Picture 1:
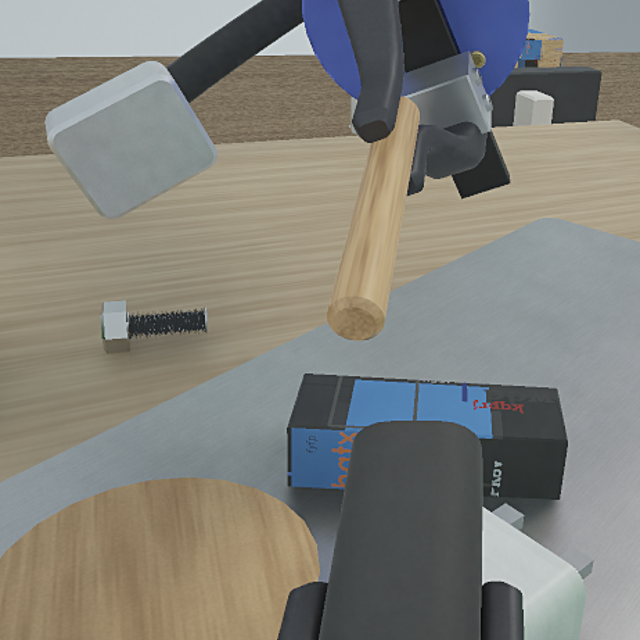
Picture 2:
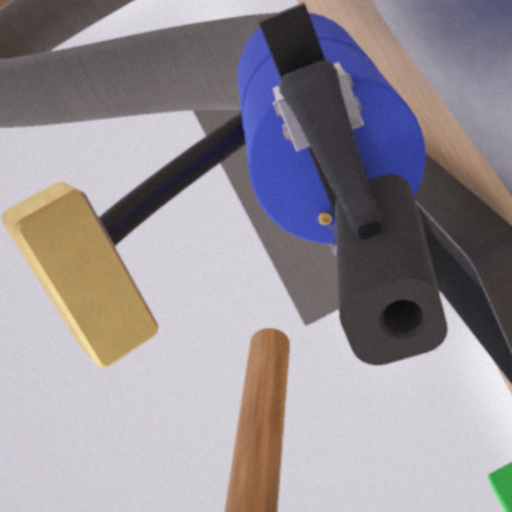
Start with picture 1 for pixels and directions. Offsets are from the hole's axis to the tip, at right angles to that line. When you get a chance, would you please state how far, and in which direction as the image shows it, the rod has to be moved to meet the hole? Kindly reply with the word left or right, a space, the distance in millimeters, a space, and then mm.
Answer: right 13 mm

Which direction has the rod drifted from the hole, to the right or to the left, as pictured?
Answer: It has drifted to the left.

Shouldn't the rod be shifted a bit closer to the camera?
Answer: No

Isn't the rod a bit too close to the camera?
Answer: Yes
